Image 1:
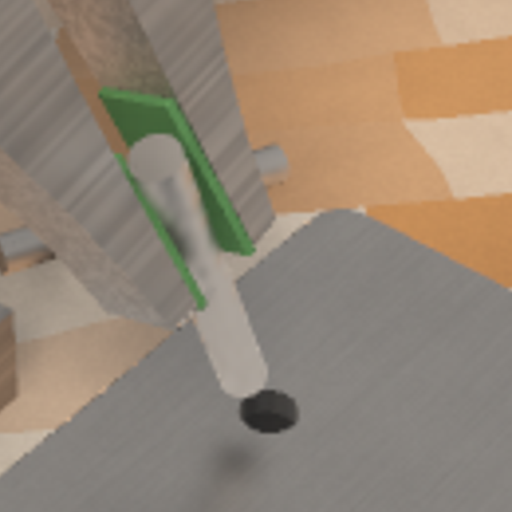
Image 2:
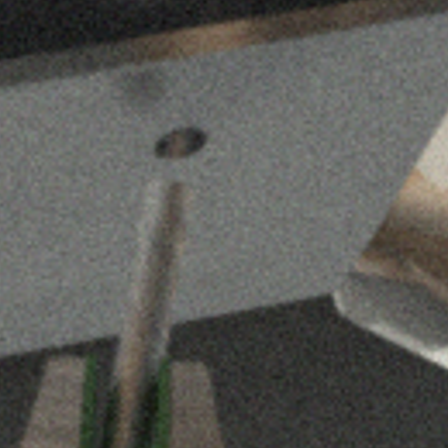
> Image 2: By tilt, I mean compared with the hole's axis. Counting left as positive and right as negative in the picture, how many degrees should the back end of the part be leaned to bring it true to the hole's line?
-21°

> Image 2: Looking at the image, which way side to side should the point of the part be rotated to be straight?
Left

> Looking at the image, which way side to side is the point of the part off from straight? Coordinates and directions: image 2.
Right

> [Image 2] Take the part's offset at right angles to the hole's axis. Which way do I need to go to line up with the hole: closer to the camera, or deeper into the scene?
Deeper into the scene.

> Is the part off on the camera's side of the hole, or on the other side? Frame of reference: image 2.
the camera's side

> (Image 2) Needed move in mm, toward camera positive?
-2.2 mm

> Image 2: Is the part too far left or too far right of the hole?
left

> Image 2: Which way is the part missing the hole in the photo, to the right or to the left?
It's missing it to the left.

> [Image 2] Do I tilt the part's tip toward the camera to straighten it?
Yes.

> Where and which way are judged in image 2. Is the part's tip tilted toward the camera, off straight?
No.

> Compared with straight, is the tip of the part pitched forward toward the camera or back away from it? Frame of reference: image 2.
The tip is pitched back away from the camera.
